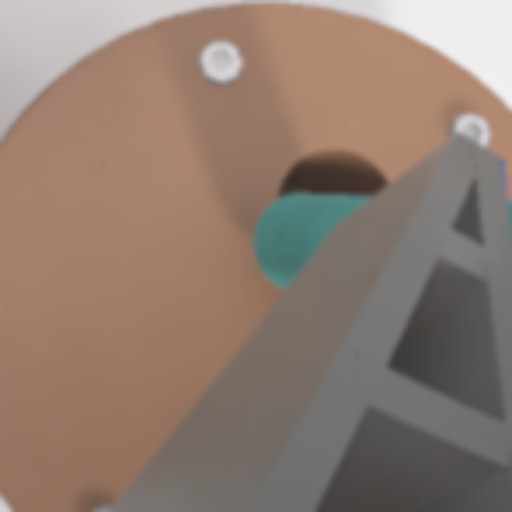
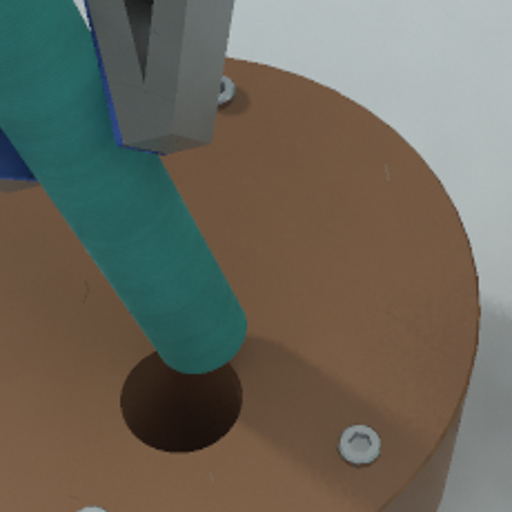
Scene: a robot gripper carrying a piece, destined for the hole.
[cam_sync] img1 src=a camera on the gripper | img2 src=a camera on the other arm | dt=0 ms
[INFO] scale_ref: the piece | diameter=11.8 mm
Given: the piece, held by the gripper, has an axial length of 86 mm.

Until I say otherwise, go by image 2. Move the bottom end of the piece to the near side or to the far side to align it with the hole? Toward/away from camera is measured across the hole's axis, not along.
near side

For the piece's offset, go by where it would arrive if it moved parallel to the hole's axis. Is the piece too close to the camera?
No.

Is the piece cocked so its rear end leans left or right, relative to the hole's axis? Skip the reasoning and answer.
left

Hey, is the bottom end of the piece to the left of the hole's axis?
no
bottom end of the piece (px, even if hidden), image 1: [293, 241]
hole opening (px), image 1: [337, 209]
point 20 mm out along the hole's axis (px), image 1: [386, 190]
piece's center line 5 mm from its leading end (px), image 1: [311, 244]
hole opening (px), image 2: [181, 398]
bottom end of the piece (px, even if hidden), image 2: [205, 338]
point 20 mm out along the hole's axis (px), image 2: [165, 312]
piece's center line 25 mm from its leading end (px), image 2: [134, 224]
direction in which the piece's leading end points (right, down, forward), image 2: [0.27, 0.43, 0.86]
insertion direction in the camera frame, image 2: [0.03, 0.44, 0.90]
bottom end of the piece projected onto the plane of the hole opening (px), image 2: [207, 349]
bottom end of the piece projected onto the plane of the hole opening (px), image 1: [288, 243]
